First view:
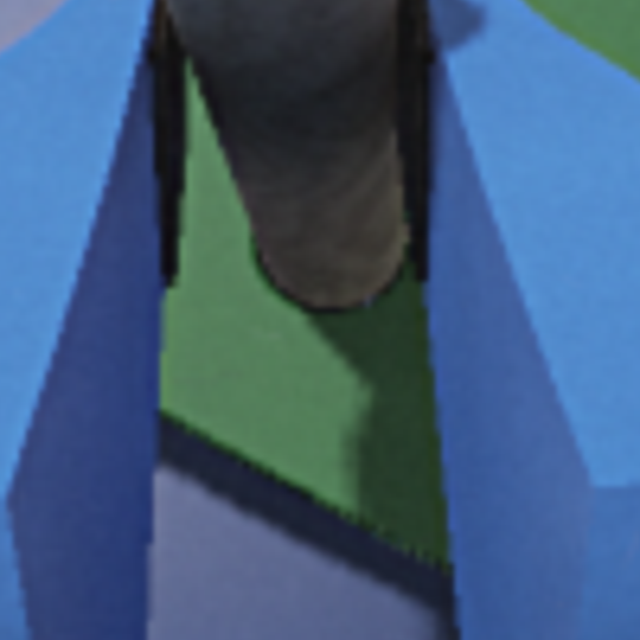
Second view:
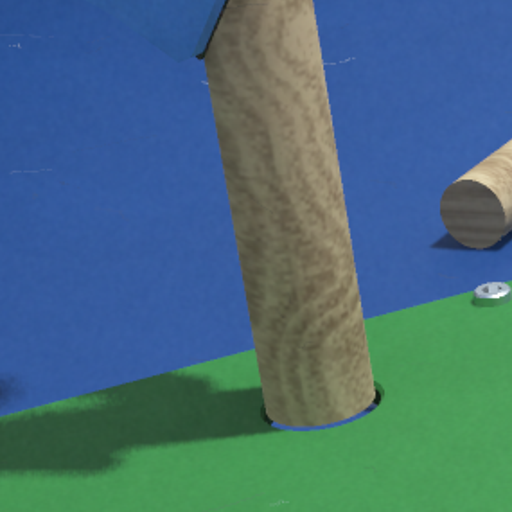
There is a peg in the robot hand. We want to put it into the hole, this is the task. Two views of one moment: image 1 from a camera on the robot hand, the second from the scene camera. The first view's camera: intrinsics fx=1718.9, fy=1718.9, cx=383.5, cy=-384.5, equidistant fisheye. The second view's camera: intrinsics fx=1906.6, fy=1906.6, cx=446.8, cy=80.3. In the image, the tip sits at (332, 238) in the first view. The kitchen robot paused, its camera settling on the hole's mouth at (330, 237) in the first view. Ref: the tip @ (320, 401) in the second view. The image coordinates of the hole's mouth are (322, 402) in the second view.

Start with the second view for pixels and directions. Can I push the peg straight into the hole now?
Yes. It's lined up and straight, so push it straight in.
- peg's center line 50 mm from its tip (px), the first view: (300, 81)
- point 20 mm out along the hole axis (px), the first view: (319, 186)
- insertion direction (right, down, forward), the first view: [0.02, 0.56, 0.83]
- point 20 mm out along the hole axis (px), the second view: (298, 260)
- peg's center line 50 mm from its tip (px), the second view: (259, 35)
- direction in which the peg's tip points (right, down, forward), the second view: [0.14, 0.95, 0.27]
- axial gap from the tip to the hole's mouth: 0.2 mm
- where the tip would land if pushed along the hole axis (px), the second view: (320, 402)
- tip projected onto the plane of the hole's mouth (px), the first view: (332, 238)
